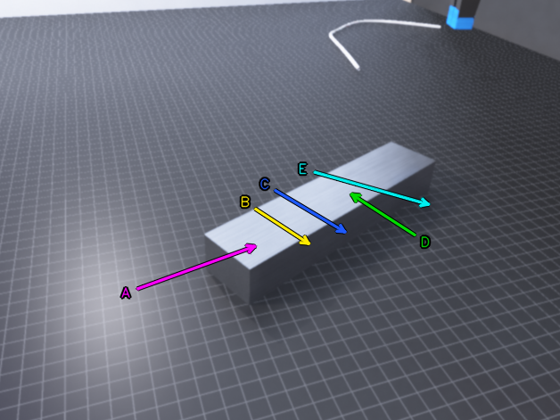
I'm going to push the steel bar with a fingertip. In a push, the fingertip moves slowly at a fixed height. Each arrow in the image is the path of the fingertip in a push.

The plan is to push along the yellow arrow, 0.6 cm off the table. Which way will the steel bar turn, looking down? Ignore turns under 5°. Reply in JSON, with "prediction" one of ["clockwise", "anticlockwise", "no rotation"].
{"prediction": "anticlockwise"}
